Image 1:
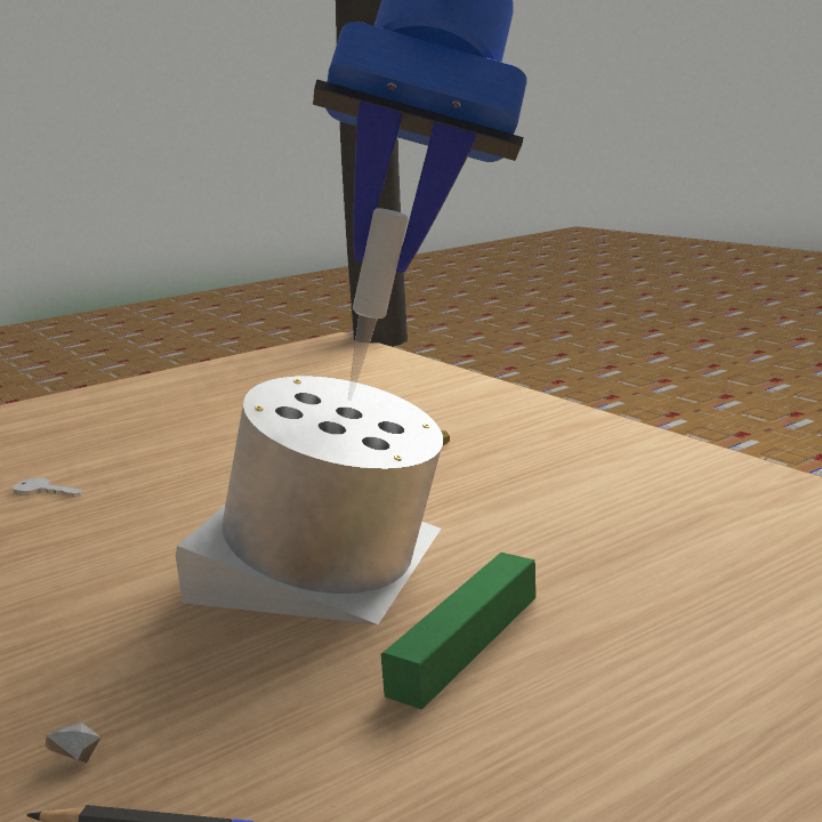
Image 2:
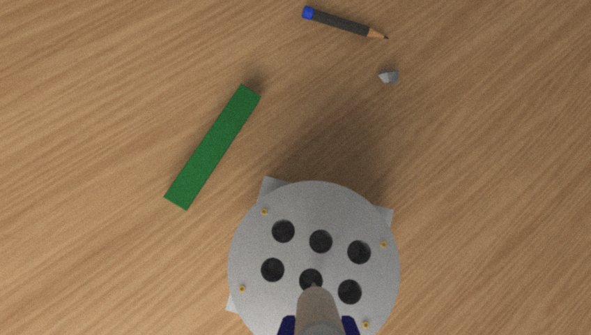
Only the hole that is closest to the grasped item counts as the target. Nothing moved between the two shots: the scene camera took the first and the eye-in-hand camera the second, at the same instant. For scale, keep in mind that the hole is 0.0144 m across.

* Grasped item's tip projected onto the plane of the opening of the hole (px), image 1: [346, 411]
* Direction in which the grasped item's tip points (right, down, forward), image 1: [-0.23, 0.92, 0.32]
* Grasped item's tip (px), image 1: [349, 400]
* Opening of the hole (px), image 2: [310, 280]
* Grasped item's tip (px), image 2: [313, 284]
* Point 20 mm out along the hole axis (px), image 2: [311, 285]
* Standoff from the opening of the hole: 6.5 mm
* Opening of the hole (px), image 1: [349, 412]

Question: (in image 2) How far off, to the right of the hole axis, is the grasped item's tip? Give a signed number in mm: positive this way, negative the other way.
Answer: +1.4
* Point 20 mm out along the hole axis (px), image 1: [357, 378]
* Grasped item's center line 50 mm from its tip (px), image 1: [370, 308]
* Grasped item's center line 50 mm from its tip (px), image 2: [316, 307]
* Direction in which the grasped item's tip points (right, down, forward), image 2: [0.03, 0.12, 0.99]

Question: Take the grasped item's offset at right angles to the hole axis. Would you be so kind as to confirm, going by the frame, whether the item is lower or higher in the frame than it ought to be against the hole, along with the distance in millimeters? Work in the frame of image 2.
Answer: Lower, 1.1 mm

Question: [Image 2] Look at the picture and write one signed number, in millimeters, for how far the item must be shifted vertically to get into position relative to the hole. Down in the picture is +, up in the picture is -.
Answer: -1.1 mm

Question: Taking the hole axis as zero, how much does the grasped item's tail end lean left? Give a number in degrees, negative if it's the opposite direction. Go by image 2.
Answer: 0

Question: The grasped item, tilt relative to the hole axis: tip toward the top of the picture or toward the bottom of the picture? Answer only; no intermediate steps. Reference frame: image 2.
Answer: Up

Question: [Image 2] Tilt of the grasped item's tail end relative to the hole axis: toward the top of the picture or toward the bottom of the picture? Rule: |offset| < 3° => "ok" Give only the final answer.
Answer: Down
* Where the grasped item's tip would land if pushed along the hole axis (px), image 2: [313, 282]
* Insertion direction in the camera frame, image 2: [0.03, 0.19, 0.98]
